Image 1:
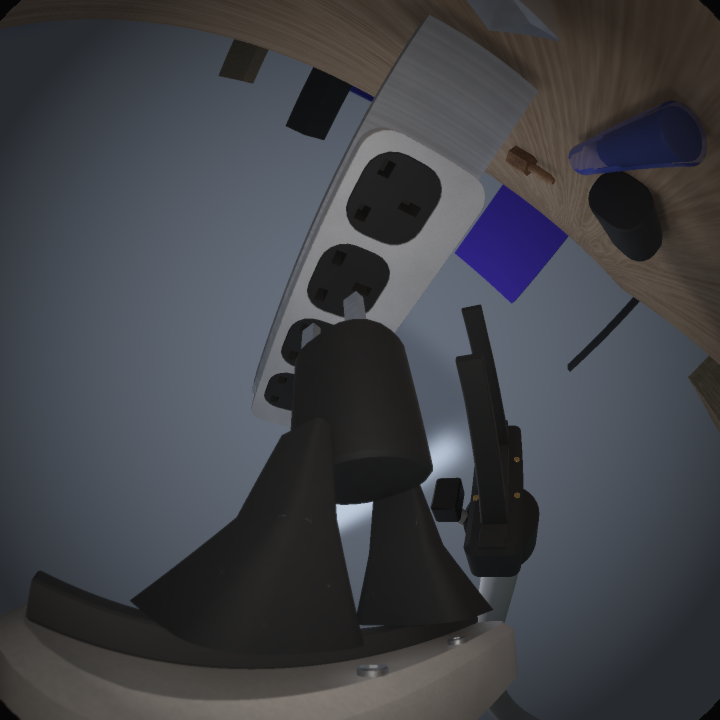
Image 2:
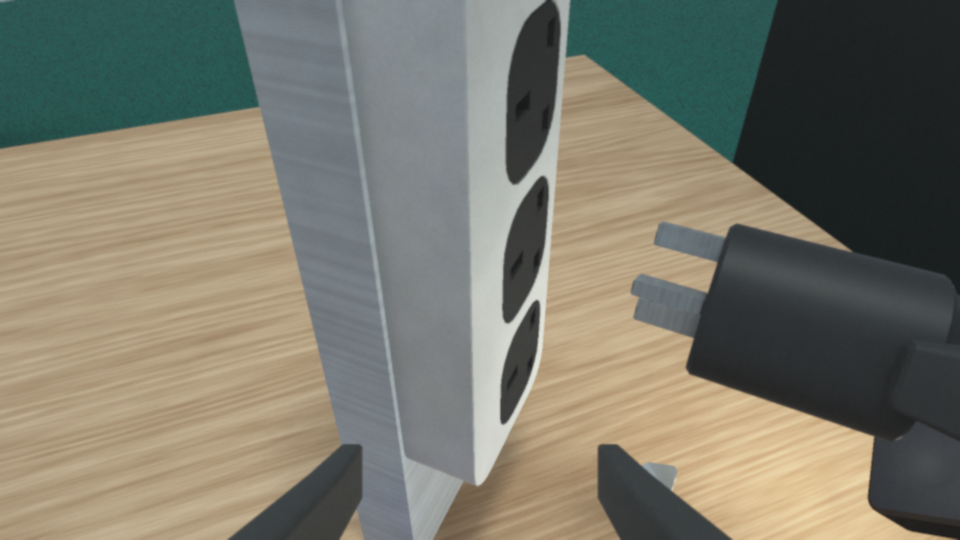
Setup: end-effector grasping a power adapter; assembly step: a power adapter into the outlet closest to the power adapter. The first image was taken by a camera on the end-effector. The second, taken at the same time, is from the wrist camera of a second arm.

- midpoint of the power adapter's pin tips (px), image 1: [347, 327]
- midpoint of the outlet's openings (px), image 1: [347, 283]
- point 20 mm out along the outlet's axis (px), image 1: [348, 307]
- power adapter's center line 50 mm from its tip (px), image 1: [356, 437]
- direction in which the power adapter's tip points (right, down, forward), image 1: [-0.08, -0.73, 0.68]
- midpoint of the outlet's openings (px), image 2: [526, 250]
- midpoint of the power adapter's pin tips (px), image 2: [640, 277]
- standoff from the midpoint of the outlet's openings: 3.21 cm
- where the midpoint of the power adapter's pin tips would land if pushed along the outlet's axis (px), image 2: [526, 247]
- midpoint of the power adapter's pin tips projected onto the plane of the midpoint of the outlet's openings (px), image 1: [346, 285]

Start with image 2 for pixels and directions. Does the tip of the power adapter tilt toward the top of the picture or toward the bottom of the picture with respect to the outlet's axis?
up

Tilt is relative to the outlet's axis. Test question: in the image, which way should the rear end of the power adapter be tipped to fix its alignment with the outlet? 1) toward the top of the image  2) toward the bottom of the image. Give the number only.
1

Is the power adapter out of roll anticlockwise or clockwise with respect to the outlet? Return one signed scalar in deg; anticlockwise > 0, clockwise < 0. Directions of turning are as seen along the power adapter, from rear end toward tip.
-25

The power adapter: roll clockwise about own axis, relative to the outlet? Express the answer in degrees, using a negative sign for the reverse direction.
25

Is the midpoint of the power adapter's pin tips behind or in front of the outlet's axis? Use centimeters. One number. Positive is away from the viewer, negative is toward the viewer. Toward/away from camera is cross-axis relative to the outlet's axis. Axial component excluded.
-0.06

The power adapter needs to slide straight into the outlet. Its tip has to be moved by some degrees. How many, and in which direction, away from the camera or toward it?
2 degrees, toward the camera.

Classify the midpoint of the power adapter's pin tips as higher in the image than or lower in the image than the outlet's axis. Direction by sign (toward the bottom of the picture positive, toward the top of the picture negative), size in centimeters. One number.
-0.09

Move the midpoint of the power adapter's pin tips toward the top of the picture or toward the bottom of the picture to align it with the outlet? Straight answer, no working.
down

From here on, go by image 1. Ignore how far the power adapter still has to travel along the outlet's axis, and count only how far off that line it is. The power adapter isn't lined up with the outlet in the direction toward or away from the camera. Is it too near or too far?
Too far
